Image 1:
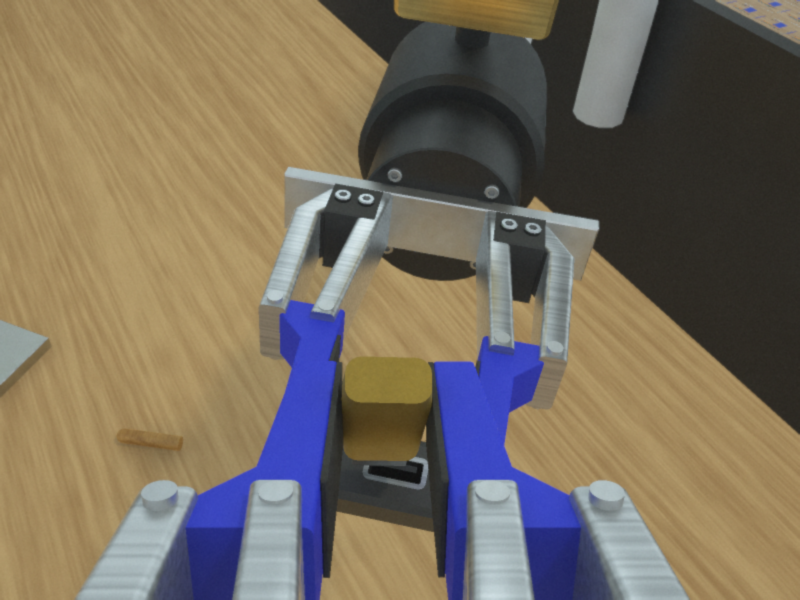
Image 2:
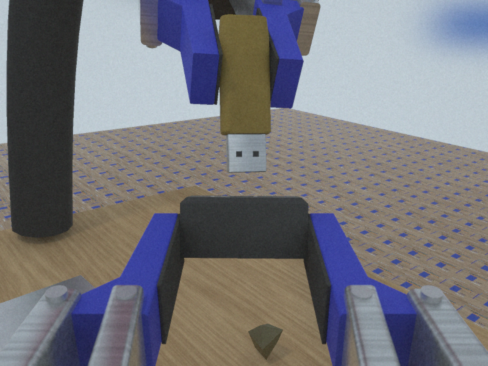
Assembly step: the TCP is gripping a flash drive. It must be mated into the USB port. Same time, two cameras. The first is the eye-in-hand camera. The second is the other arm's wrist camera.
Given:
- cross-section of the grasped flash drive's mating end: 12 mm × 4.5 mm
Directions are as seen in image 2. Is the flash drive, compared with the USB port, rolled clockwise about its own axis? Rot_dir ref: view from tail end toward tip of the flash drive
no
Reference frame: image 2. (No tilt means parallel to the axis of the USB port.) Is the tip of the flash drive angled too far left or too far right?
Too far right
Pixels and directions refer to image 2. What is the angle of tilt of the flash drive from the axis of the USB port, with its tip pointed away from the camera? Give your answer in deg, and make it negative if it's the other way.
0
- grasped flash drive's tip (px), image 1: (379, 455)
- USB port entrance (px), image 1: (395, 468)
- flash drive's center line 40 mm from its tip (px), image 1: (386, 395)
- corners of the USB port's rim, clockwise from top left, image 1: (371, 453), (424, 463), (420, 484), (367, 473)
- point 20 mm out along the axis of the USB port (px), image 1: (397, 445)
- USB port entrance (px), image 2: (233, 196)
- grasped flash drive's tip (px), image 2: (246, 172)
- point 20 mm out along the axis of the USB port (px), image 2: (234, 133)
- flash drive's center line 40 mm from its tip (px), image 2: (243, 45)
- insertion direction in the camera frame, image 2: [-0.01, 1.00, 0.01]
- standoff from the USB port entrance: 7.6 mm
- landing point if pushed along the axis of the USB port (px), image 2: (246, 196)
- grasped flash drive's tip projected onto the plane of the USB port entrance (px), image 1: (379, 464)
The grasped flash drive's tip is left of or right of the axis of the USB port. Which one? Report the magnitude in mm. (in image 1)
left, 3.9 mm
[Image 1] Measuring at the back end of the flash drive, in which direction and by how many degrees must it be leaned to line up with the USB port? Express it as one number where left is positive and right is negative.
+2°
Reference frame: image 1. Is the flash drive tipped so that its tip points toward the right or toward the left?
Its tip points toward the left.
